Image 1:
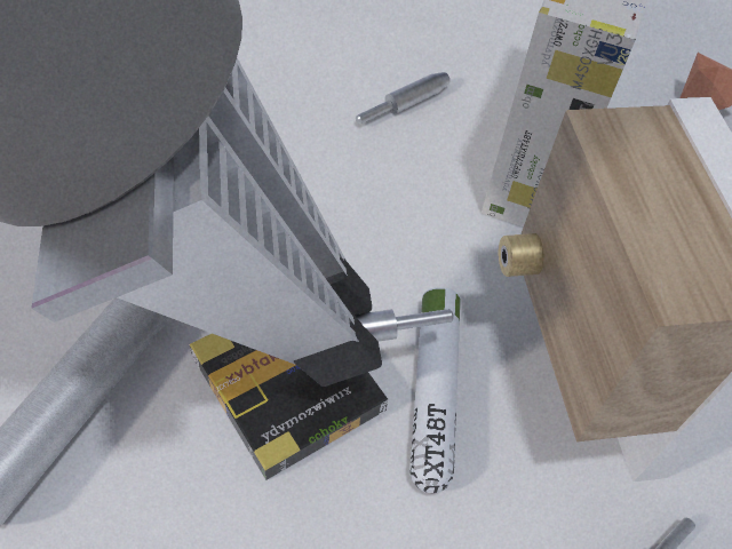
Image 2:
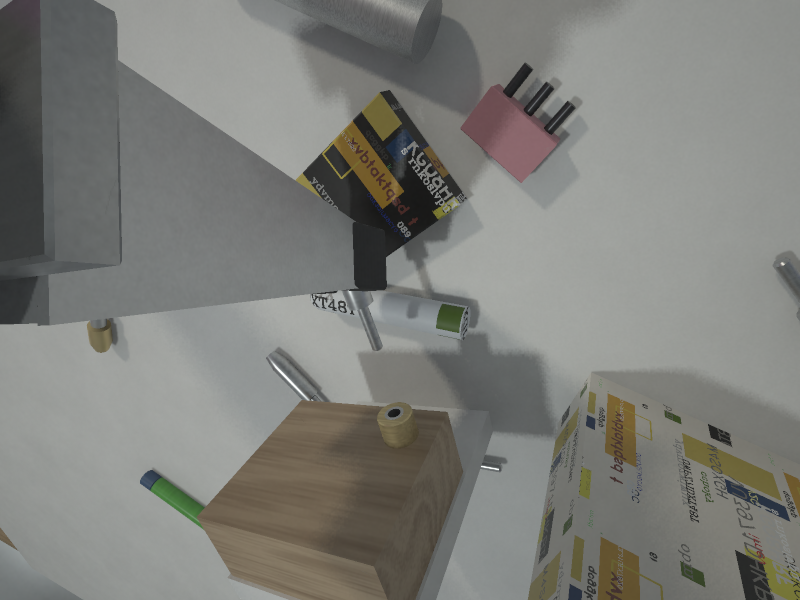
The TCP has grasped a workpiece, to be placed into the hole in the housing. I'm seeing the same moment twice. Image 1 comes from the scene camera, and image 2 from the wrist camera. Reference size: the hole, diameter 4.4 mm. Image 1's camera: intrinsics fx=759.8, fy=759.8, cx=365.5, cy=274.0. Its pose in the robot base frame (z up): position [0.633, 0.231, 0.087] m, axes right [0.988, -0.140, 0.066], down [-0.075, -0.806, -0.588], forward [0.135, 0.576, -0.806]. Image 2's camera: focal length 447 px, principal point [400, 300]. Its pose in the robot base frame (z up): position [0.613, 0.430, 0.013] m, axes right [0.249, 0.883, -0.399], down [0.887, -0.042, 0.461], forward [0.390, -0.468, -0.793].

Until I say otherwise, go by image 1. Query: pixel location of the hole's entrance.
[504, 256]
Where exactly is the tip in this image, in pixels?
[452, 315]
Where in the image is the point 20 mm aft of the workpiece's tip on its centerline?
[387, 324]
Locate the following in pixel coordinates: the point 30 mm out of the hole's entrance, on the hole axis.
[403, 263]
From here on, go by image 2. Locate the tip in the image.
[378, 349]
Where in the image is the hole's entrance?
[394, 413]
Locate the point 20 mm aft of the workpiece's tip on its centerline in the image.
[359, 299]
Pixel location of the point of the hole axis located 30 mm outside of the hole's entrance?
[369, 335]
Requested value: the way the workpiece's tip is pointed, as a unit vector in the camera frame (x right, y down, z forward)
[0.30, 0.89, 0.35]
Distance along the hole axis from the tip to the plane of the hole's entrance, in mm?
15.2 mm
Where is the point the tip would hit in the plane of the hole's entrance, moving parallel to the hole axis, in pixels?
[389, 383]
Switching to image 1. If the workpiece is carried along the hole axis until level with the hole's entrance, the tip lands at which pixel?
[501, 311]
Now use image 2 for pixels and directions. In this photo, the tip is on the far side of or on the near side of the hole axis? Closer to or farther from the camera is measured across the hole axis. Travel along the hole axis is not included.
far side
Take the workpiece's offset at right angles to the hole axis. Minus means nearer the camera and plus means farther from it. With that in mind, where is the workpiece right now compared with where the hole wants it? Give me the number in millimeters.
+17.8 mm
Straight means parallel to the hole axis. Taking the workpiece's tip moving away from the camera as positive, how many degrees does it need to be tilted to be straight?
3°
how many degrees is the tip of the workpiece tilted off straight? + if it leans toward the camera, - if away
+3°
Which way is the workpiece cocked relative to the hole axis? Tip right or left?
right
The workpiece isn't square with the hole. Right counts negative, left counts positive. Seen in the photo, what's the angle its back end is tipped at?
3°
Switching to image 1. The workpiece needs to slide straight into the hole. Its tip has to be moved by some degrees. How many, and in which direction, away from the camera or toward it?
2 degrees, toward the camera.
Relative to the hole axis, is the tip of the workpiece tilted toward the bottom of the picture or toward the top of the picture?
up
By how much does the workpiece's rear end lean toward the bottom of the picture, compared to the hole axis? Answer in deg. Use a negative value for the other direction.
4
